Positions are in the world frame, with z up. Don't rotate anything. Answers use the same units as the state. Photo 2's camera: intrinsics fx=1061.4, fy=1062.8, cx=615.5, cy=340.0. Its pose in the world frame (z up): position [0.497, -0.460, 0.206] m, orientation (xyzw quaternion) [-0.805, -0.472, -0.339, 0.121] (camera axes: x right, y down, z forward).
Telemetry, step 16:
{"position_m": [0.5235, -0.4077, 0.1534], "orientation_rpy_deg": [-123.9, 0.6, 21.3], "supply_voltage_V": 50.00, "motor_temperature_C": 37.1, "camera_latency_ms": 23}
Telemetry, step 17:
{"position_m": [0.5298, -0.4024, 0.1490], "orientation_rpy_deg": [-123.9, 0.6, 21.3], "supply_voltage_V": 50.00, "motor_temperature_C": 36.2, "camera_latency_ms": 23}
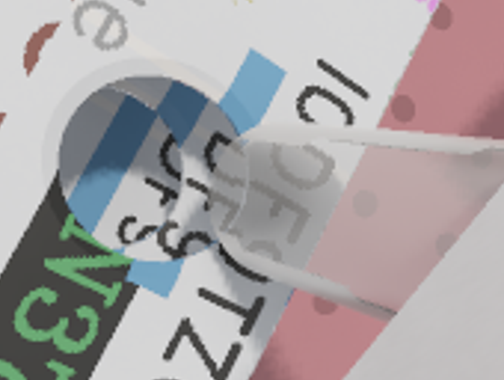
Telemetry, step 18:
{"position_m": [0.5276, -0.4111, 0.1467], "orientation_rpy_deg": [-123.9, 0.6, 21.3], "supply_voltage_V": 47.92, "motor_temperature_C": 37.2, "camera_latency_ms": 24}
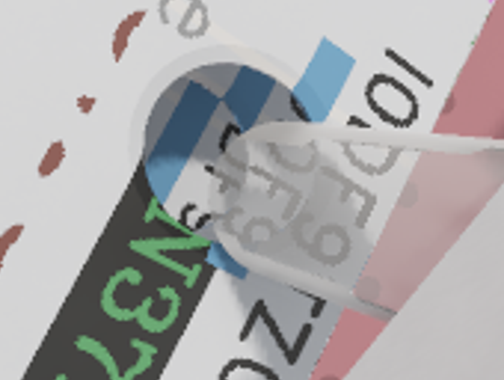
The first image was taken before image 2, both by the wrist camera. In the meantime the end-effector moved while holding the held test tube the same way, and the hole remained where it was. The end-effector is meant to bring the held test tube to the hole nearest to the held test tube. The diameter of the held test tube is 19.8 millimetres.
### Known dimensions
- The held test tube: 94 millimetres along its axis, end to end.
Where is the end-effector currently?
[0.5276, -0.4111, 0.1467]
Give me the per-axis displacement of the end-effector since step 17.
[-0.0022, -0.0087, -0.0023]
